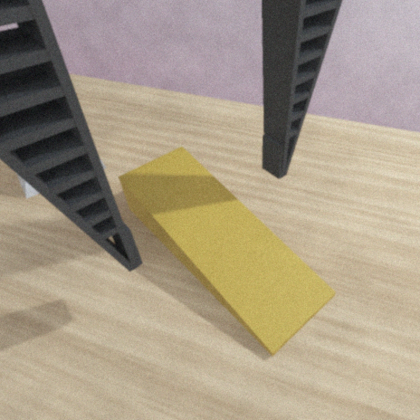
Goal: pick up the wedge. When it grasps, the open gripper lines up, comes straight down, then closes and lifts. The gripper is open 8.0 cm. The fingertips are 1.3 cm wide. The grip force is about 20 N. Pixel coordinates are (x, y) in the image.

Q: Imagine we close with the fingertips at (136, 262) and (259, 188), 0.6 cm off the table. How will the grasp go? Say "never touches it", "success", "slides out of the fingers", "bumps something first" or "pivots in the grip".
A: success
